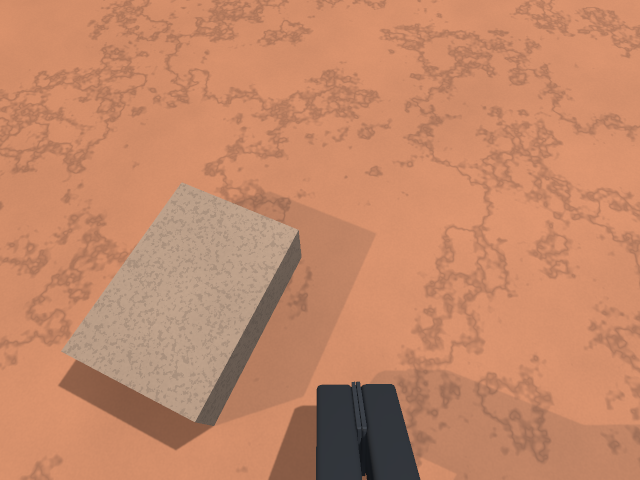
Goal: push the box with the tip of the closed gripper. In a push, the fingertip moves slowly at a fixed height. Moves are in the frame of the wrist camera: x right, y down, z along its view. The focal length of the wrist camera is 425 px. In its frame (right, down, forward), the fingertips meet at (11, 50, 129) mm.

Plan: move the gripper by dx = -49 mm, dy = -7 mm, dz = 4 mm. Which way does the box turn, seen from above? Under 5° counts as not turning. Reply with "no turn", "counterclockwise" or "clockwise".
clockwise

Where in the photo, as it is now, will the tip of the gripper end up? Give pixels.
(196, 376)

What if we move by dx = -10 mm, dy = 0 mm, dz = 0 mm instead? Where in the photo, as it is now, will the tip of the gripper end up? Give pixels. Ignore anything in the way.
(322, 403)

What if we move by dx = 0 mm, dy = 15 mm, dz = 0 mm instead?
(355, 453)
